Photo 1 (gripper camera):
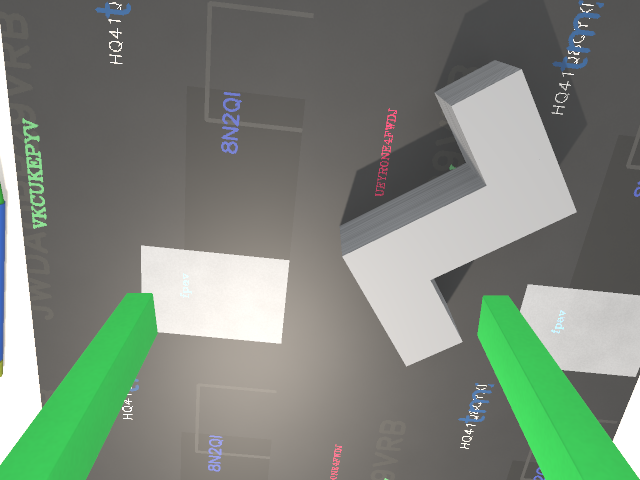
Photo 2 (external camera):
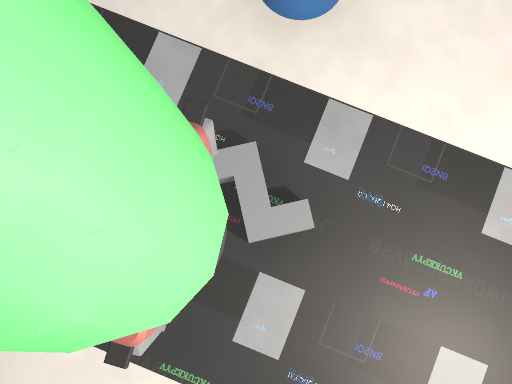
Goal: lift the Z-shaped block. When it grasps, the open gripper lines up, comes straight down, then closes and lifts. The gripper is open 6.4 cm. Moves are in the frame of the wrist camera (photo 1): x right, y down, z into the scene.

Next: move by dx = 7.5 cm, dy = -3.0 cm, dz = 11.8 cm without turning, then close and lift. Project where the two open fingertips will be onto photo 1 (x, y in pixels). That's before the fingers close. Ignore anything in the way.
(423, 202) and (579, 204)

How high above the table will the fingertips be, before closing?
2.0 cm

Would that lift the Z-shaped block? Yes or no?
No
